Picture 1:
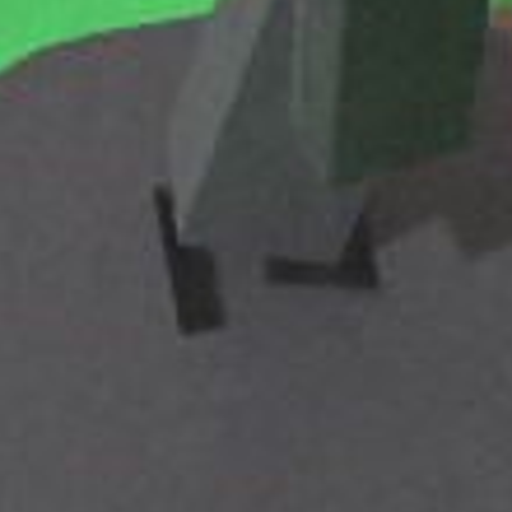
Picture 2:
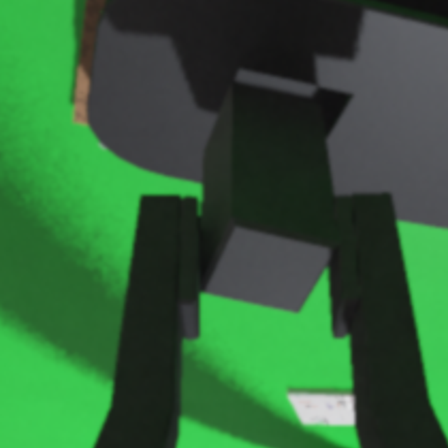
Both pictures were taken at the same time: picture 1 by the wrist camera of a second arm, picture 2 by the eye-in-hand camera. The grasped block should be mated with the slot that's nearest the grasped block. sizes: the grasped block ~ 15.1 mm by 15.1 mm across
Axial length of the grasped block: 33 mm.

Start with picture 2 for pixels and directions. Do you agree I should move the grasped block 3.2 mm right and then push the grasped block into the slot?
Not yet. Tilt the grasped block's rear end 5 deg left and 20 deg away from the camera, pivoting on its tip. Turn it 5 deg counterclockwise, as seen from its rear end. Then make that move, and push it straight in.

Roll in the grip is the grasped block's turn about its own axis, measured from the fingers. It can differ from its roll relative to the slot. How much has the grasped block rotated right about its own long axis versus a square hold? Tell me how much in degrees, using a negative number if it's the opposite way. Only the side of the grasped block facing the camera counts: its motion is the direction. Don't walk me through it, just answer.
19

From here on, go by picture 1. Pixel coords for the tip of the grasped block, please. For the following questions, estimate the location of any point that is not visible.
(249, 200)

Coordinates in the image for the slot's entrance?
(266, 242)

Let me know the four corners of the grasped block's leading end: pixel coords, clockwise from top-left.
(174, 138), (312, 159), (325, 263), (182, 244)

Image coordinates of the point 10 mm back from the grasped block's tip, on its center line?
(279, 126)

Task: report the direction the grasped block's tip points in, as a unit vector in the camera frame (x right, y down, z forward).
[-0.33, 0.67, 0.66]

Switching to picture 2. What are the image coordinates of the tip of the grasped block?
(261, 126)

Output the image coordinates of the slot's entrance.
(281, 113)

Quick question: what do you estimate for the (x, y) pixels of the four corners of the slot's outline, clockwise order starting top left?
(239, 69), (354, 94), (319, 152), (215, 131)

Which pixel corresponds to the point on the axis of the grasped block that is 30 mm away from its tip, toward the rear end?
(267, 257)

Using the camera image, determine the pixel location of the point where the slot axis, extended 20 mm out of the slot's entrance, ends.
(272, 221)

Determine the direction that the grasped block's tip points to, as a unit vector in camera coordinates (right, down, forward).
[0.00, -0.53, 0.85]

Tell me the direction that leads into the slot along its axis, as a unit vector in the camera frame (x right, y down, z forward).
[0.10, -0.79, 0.61]

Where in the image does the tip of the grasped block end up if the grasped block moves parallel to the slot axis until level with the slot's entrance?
(262, 112)

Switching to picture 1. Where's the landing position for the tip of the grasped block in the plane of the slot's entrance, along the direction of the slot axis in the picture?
(251, 220)

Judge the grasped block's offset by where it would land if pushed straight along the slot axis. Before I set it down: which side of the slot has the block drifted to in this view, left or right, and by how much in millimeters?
Left, 1.1 millimeters

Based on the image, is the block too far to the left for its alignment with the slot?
Yes
